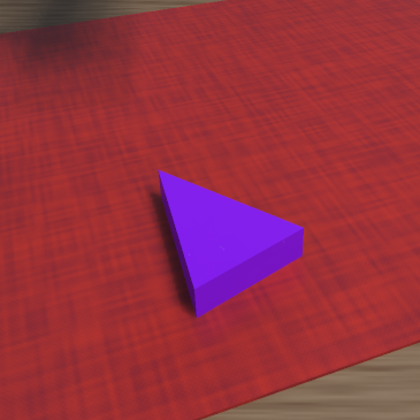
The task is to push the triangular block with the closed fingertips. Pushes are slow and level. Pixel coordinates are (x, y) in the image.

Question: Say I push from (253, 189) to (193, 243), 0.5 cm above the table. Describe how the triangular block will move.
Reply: It slides, and turns counterclockwise by about 35° (seen from above).
